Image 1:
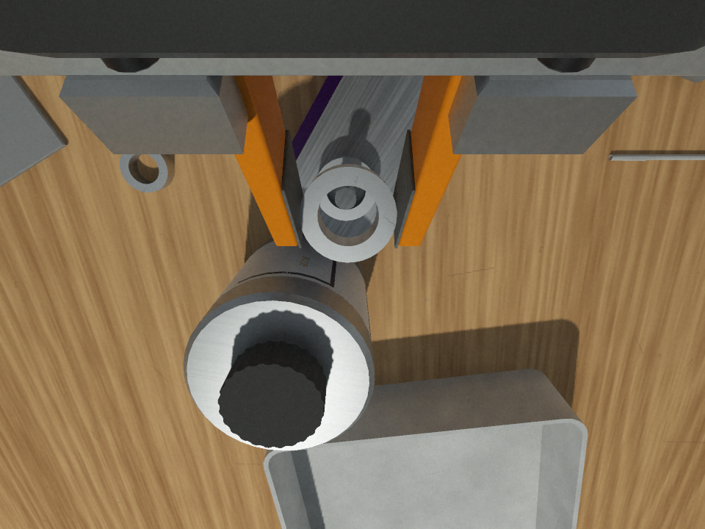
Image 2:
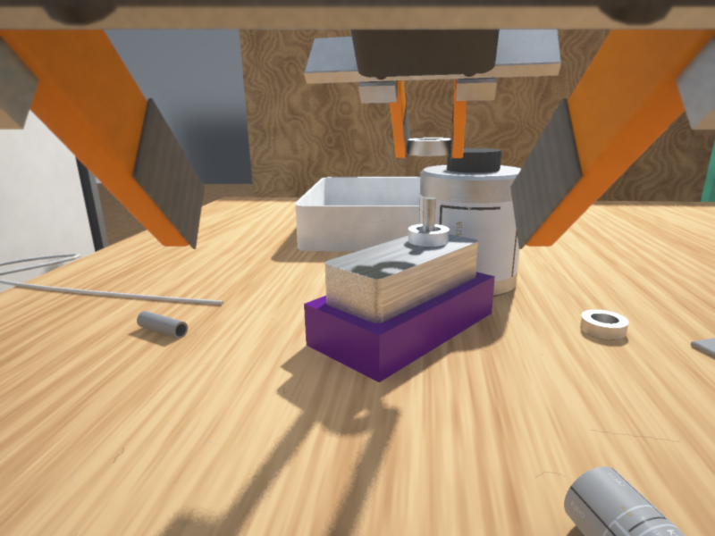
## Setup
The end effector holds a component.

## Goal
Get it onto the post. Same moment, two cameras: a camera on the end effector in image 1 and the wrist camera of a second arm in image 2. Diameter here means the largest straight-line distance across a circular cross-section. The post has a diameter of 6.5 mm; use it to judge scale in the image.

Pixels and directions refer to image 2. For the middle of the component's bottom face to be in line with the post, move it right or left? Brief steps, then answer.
Leading end at (429, 154), post at (429, 198)
Gap along the axis ≈ 22.5 mm
Pushed straight on, it lands at (427, 198)
Its miss has a component of 1.9 px left
Scale that way ≈ 1.94 px/mm
Offset = 1.9 / 1.94 = 1.0 mm
So: right
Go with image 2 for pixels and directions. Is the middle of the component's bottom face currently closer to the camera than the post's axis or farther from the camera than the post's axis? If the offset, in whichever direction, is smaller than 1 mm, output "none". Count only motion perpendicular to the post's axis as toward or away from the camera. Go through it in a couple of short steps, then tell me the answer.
Leading end at (429, 154), post at (429, 198)
Gap along the axis ≈ 22.5 mm
Pushed straight on, it lands at (427, 198)
Its miss has a component of 0.5 px closer to the camera
Scale that way ≈ 0.34 px/mm
Offset = 0.5 / 0.34 = 1.5 mm
So: closer
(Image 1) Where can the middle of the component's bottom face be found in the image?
(348, 210)
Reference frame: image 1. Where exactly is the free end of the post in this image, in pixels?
(345, 198)
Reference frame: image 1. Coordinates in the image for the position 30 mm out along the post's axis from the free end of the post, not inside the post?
(344, 224)
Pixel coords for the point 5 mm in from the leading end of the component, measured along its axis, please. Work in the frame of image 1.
(348, 214)
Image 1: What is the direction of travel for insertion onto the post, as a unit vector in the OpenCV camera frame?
[0.00, -0.35, 0.94]
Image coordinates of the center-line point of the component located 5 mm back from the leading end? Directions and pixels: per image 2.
(429, 143)
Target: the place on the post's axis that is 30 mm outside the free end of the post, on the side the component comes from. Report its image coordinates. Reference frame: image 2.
(431, 138)
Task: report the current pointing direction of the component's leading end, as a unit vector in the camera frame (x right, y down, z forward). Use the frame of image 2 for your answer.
[0.02, 0.95, 0.32]
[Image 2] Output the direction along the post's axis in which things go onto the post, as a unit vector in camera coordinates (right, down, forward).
[0.01, 0.95, 0.32]
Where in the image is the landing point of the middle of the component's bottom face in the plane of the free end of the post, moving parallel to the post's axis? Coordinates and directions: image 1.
(348, 193)
